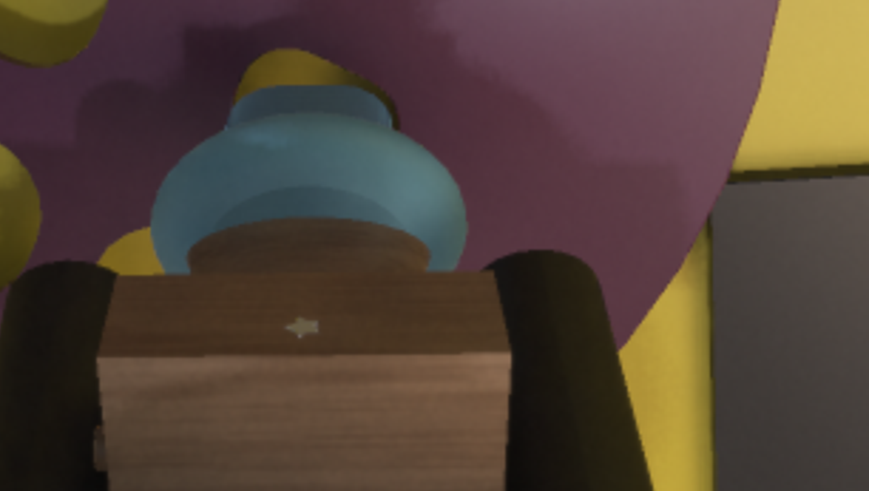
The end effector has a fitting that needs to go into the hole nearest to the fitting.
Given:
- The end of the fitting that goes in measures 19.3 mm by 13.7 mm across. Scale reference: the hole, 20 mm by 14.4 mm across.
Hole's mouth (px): (315, 119)
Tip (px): (309, 136)
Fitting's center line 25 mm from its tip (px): (308, 248)
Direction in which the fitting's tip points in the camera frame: [0.00, -0.43, 0.90]
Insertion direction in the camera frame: [0.11, -0.33, 0.94]
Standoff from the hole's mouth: 6 mm
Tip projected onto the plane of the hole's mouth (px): (315, 119)
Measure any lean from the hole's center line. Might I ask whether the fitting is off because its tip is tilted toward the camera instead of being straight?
Yes
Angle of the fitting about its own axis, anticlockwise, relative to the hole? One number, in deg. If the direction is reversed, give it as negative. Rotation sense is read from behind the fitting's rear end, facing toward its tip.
25
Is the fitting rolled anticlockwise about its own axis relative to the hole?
Yes
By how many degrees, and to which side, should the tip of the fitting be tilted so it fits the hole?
7° to the right
